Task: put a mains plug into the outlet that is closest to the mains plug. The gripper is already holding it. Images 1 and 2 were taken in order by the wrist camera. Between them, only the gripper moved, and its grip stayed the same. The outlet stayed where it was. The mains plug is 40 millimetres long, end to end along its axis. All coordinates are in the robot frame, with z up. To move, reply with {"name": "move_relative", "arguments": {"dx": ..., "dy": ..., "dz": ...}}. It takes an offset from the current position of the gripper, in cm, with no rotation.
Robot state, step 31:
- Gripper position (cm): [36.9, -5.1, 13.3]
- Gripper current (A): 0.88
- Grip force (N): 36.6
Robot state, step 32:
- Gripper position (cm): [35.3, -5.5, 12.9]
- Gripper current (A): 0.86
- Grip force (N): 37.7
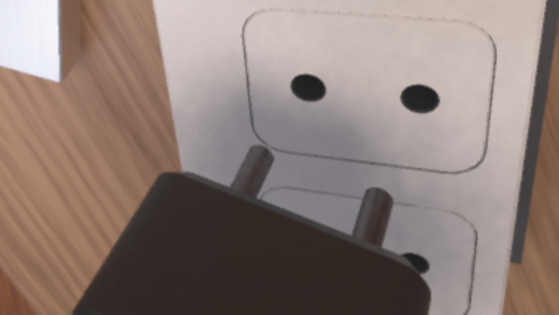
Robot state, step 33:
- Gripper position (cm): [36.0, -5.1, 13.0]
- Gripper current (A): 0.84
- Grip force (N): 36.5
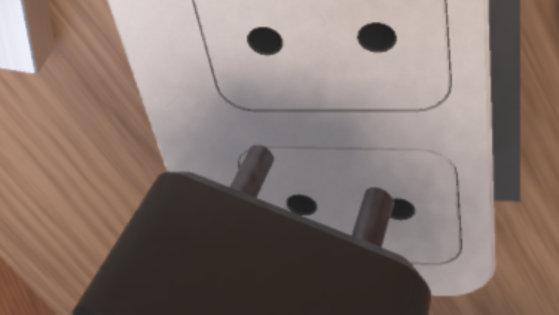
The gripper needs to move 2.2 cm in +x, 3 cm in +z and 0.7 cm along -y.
{"name": "move_relative", "arguments": {"dx": 2.2, "dy": -0.7, "dz": 3.0}}
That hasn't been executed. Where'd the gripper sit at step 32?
[35.3, -5.5, 12.9]
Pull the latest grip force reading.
36.5 N
